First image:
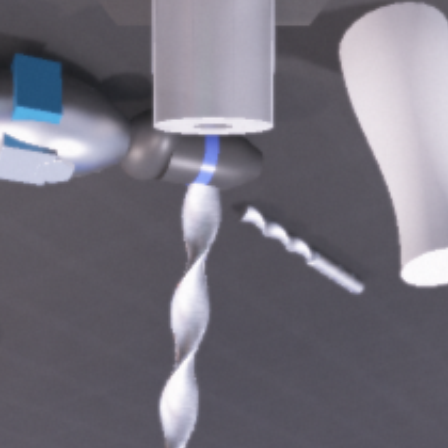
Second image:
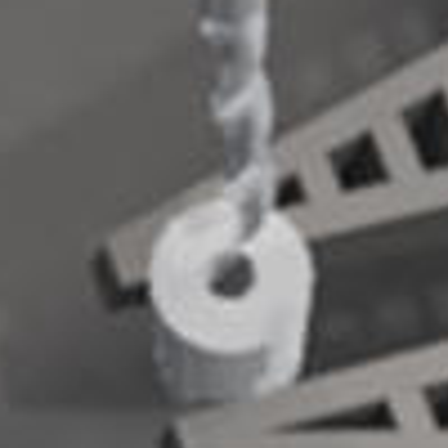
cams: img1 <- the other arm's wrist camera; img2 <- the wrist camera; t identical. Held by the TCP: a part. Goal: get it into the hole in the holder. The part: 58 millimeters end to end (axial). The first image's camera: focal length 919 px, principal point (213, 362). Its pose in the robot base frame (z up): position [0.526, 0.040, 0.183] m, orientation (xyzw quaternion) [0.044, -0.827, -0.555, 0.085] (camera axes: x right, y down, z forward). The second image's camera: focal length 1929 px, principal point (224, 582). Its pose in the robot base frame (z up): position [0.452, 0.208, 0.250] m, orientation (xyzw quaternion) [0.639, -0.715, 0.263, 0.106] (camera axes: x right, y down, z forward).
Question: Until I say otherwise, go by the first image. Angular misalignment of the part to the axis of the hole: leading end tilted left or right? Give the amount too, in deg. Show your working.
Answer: Leading end at (204, 185)
20 mm back along its center line: (184, 363)
If it were straight, that would be at (205, 365)
The difference has a component of 20.9 px left
At about 8.82 px/mm, that's 20.9 / 8.82 = 2.4 mm
Its rear end leans asin(2.4 / 20) = 7° that way, so its leading end points right
Answer: Right, 7 degrees
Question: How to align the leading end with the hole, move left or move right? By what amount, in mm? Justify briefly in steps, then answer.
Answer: Leading end at (204, 185), hole at (213, 126)
Gap along the axis ≈ 6.7 mm
Pushed straight in, it lands at (204, 124)
Its miss has a component of 8.5 px left
Scale that way ≈ 9.03 px/mm
Offset = 8.5 / 9.03 = 0.9 mm
Answer: Right, 0.9 mm
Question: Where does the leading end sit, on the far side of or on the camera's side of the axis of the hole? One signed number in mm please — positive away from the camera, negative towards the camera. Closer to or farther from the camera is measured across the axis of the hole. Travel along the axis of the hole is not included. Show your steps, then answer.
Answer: The first image: leading end at (204, 185), hole at (213, 126)
The second image: leading end at (250, 228), hole at (230, 274)
Let g be the gap along the axis, d the offset away from the first image's camera, and s the offset to the right in the first image
s ≈ -0.9 mm
In the first image it looks 6.4 mm out along the axis: 0.99 g + 0.13 d = 6.4
In the second image it looks 1.4 mm across the axis (right is positive): -0.93 d + 0.37 s = 1.4
Solving: g = 6.7 mm, d = -1.9 mm
Answer: -1.9
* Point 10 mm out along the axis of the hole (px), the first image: (213, 216)
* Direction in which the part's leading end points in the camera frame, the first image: [0.12, -0.98, -0.14]
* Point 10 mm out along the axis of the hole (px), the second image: (232, 230)
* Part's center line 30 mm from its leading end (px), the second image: (232, 15)
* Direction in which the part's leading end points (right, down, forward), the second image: [0.05, 0.29, 0.96]
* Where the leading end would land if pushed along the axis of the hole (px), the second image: (248, 257)
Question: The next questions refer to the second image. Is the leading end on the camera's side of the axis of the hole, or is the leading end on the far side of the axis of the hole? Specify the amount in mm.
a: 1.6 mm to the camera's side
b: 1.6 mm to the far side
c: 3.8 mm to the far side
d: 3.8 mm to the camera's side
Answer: b
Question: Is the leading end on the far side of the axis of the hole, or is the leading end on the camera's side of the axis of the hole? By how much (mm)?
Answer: Far side, 1.6 mm
